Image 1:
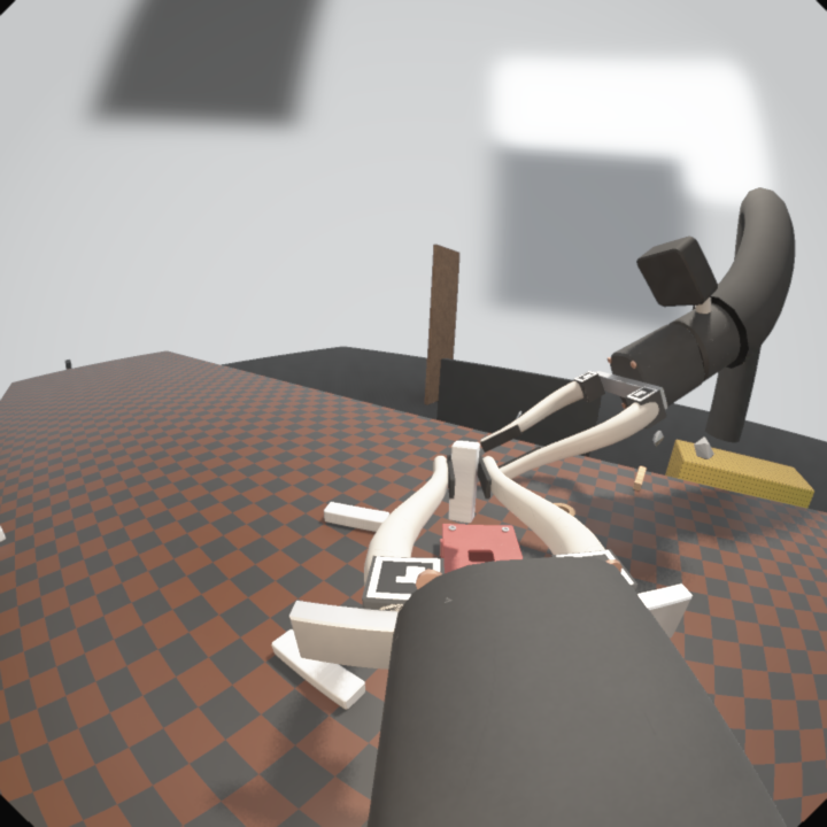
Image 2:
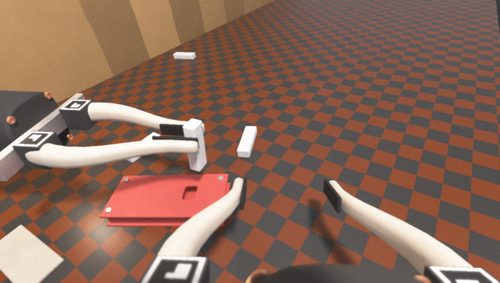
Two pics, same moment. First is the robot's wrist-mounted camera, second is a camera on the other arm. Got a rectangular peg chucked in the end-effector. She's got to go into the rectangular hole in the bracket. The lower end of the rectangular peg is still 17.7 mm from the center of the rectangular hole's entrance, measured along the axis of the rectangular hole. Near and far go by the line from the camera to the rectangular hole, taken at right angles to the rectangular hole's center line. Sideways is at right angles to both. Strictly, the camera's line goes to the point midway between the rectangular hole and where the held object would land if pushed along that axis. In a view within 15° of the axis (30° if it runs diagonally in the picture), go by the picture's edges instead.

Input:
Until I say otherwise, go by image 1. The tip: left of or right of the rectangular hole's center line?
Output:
left
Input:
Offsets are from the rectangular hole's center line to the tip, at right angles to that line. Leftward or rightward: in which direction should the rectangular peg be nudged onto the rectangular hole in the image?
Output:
Rightward
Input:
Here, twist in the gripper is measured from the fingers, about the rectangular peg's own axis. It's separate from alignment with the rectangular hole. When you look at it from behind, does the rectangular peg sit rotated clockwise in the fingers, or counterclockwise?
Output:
clockwise
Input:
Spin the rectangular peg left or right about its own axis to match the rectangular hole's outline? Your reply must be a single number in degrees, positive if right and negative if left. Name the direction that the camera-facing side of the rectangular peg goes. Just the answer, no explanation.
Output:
+18.0
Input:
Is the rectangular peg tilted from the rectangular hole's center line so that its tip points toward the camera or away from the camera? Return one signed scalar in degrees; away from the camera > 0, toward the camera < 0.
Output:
-5.6
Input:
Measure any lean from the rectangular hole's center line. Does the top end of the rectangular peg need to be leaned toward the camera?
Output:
Yes
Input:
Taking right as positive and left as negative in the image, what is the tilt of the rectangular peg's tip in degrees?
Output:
3.4°
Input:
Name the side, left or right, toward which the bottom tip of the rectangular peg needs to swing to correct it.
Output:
left
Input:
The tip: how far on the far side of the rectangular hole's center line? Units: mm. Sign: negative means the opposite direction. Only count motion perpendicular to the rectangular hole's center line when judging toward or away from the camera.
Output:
+6.4
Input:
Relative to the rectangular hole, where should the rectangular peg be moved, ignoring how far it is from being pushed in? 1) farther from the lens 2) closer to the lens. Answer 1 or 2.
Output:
2
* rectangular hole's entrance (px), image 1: (481, 555)
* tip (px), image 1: (461, 518)
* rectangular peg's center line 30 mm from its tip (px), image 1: (464, 463)
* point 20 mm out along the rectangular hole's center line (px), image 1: (486, 525)
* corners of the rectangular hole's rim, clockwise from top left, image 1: (467, 549), (492, 549), (495, 562), (468, 562)
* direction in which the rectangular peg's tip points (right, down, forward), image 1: [-0.02, 0.98, 0.18]
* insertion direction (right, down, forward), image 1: [-0.05, 0.96, 0.28]
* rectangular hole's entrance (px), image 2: (189, 192)
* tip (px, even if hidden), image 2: (198, 165)
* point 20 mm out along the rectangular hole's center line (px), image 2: (183, 175)
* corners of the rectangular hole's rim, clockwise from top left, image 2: (185, 185), (198, 185), (194, 199), (181, 199)
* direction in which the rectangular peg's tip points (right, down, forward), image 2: [-0.01, 0.79, 0.61]
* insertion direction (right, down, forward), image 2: [0.10, 0.77, 0.64]
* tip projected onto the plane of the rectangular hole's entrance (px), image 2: (203, 180)
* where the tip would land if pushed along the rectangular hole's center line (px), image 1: (457, 544)
